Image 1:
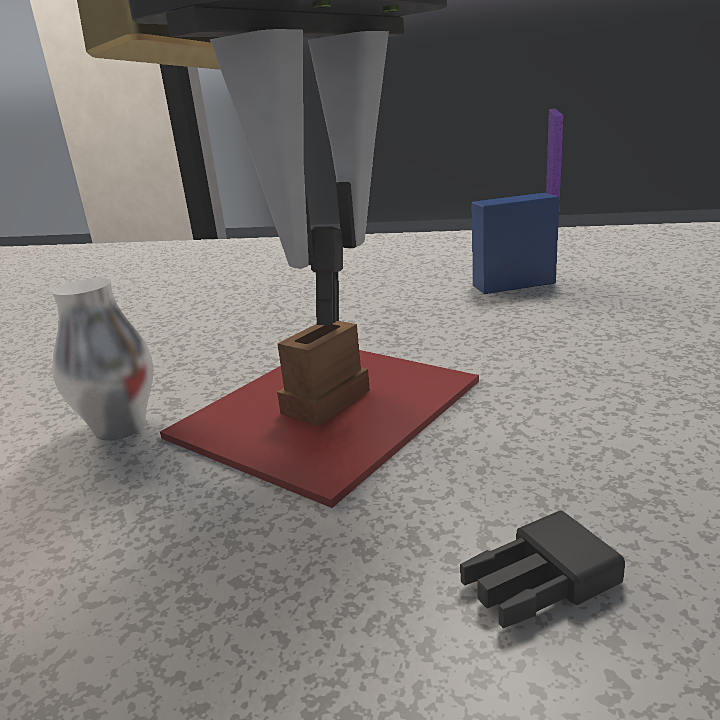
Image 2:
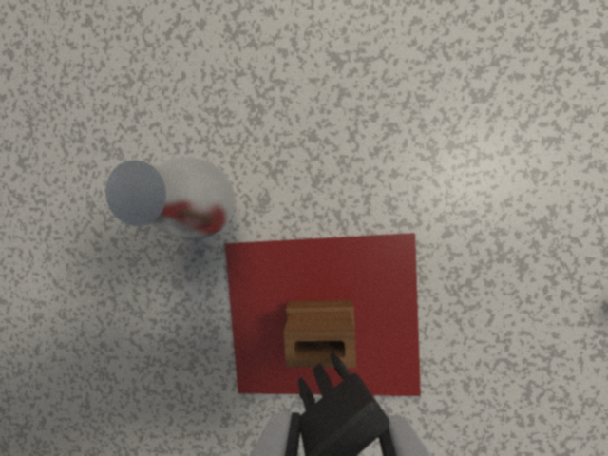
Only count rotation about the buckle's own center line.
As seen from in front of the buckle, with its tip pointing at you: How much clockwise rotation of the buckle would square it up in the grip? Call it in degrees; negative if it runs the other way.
-32
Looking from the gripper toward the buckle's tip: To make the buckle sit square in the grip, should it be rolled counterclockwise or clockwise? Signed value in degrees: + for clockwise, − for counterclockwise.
32
